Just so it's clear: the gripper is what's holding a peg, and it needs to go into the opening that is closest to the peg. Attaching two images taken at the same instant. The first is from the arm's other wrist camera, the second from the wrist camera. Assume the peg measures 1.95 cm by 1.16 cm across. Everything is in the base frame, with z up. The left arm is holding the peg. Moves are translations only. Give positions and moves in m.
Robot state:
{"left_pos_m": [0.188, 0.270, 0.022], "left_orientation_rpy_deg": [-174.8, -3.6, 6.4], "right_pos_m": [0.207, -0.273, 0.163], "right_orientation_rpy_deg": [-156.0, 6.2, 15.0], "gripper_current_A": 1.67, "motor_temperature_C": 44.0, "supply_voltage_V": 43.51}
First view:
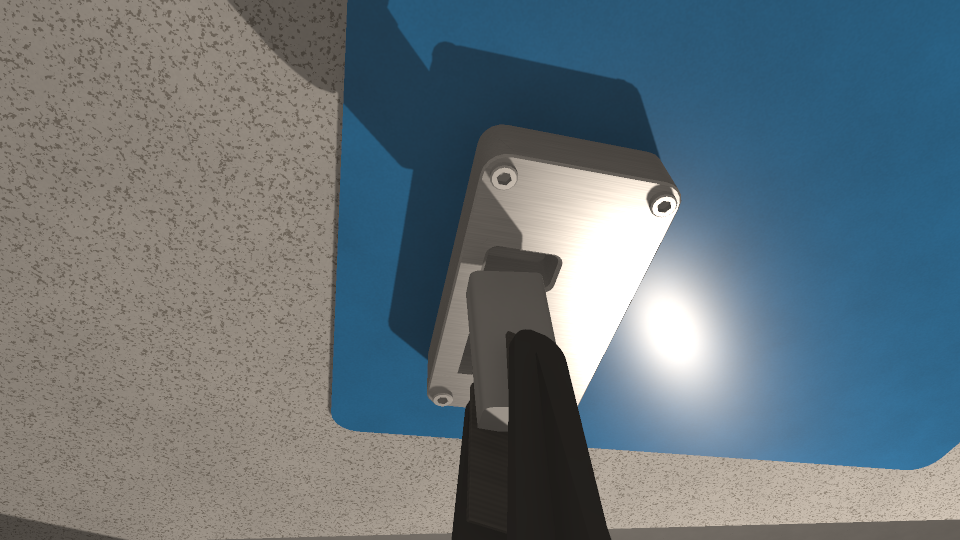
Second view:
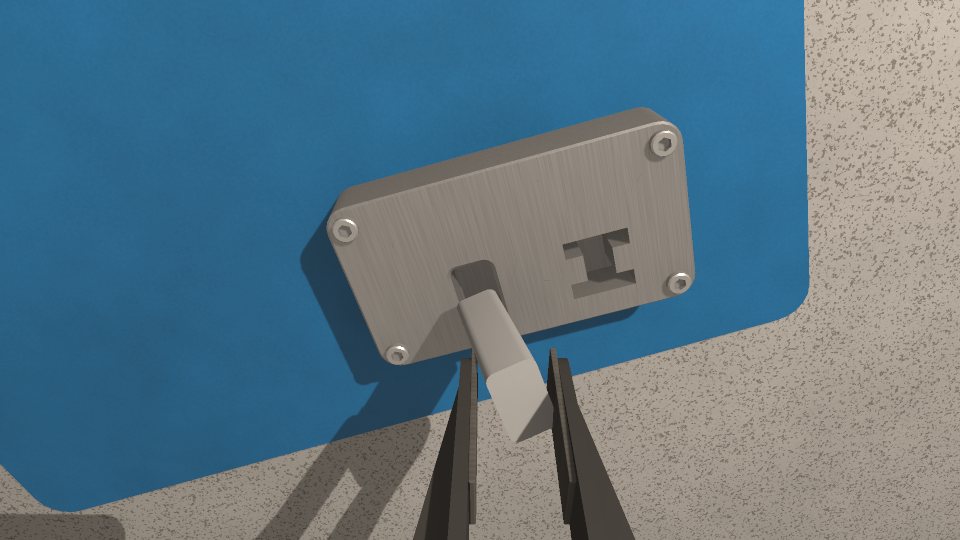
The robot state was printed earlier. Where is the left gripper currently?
[0.188, 0.270, 0.022]
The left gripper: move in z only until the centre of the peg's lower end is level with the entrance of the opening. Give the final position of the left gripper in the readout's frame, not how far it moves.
[0.188, 0.270, 0.015]
